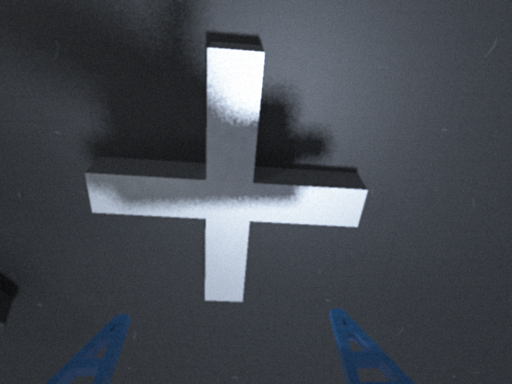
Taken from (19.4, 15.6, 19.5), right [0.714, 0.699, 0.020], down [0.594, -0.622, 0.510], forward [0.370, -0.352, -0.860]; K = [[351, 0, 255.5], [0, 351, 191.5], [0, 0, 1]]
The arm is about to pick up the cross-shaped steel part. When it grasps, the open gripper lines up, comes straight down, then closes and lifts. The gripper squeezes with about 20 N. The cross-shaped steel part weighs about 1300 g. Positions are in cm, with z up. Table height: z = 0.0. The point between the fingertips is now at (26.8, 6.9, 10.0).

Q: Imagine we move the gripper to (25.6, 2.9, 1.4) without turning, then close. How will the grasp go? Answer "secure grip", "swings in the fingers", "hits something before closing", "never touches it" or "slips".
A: hits something before closing

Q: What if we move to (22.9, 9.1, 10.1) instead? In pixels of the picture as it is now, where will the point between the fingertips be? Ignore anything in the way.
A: (189, 232)

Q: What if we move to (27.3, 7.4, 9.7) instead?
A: (247, 308)
